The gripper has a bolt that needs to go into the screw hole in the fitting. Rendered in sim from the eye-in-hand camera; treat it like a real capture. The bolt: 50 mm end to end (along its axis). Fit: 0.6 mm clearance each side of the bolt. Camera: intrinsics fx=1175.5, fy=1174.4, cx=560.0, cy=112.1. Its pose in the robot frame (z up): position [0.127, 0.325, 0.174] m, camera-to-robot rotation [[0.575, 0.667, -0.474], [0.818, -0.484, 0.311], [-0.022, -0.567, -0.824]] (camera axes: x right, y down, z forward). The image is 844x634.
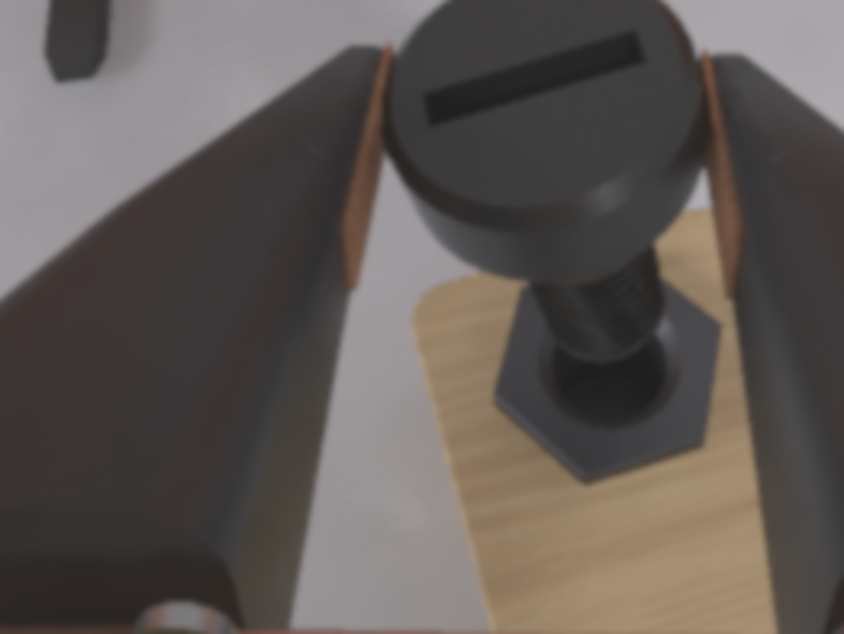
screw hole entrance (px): [609, 358]
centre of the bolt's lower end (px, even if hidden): [604, 305]
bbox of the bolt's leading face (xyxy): [549, 254, 661, 359]
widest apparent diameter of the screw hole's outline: 117 px
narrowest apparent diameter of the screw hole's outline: 109 px
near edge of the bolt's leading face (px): [603, 359]
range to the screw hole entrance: 17.6 cm
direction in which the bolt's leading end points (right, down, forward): [0.16, 0.55, 0.82]
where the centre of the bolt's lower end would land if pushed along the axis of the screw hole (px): [603, 381]
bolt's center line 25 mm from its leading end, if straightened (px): [606, 207]
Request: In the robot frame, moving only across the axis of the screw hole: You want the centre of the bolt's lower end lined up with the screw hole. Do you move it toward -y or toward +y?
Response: +y
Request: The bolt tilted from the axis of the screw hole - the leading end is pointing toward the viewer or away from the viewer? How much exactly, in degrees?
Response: 1.0° away
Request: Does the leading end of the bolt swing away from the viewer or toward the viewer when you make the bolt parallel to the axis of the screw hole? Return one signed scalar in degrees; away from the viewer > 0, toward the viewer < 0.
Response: -1.0
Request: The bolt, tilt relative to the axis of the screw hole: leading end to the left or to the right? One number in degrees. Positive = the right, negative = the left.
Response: 7.9
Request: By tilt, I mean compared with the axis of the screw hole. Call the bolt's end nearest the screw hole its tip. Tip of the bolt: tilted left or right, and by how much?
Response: Right by 7.9°
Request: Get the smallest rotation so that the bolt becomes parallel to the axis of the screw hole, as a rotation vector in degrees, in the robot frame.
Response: [-7, 4, 0]
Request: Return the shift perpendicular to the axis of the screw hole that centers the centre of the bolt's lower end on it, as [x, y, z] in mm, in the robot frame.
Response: [-2.3, 2.8, 0.0]
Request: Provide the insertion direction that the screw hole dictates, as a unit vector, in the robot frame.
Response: [0.00, 0.00, -1.00]
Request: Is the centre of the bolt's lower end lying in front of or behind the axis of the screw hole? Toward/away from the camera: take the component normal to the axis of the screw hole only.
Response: in front
